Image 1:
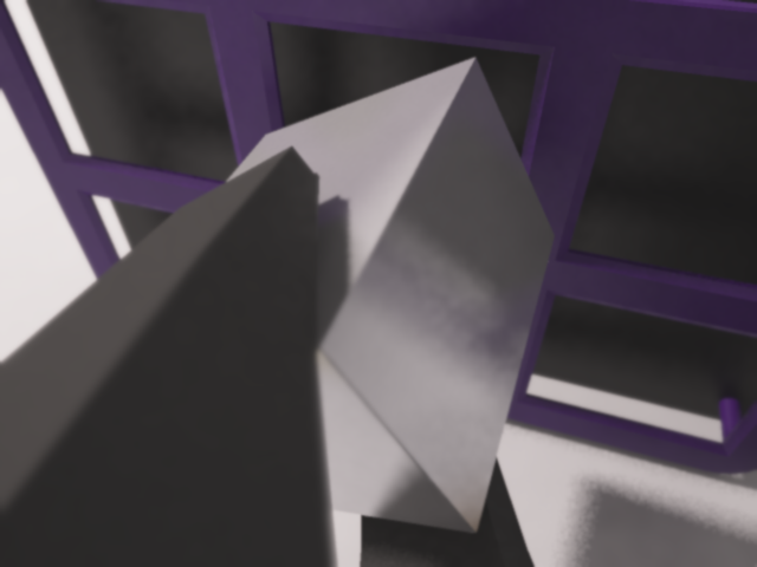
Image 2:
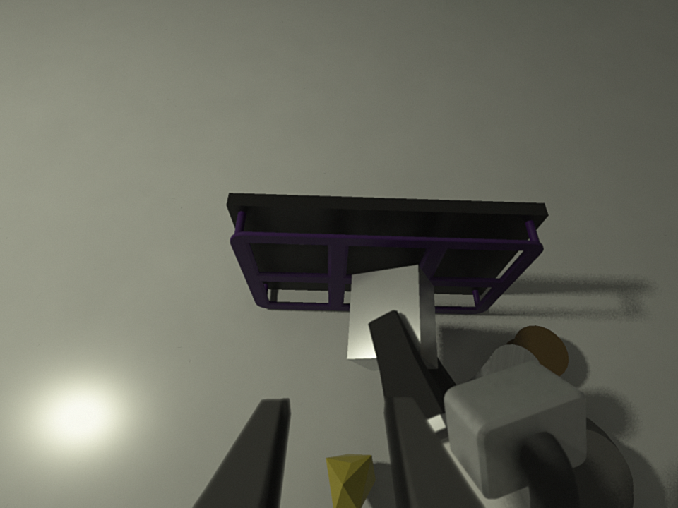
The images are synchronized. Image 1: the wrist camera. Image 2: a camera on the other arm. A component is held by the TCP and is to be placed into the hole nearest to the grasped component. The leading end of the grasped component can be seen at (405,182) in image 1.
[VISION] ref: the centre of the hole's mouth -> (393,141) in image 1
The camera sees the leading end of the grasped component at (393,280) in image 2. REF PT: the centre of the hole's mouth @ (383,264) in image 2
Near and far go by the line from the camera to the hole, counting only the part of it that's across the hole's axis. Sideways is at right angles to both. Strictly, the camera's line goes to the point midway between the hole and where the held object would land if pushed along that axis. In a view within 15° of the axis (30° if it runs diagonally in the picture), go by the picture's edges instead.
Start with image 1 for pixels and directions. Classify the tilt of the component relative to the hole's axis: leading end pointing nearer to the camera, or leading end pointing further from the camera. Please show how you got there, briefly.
If it were straight, the component would be seen about 39° from end-on
It's seen about 43° from end-on
Its rear end leans 43 - 39 = 4° further from the camera, so its leading end points nearer to the camera
Answer: nearer

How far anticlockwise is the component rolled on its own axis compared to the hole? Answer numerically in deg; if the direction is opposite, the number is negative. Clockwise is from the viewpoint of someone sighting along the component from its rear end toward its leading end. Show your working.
Across its leading end, its midline runs from (357,100) to (446,252)
Matched to the hole, that would run from (405,97) to (405,250)
So it's rolled about 29° anticlockwise
Answer: 29

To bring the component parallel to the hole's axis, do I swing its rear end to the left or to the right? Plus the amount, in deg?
1° right
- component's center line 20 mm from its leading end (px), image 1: (363,261)
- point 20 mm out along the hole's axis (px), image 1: (358,204)
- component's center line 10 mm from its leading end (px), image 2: (393,295)
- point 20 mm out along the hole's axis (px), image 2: (385,292)
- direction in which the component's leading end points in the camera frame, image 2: [0.06, -0.89, 0.46]
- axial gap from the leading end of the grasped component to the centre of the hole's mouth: 11.4 mm
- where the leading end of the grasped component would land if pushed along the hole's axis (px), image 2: (392,264)
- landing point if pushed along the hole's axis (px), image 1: (422,148)

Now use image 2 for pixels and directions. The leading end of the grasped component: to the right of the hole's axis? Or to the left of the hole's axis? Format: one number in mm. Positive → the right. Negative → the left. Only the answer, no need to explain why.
5.6

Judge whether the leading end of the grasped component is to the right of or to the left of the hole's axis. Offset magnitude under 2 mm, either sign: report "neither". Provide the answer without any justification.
right
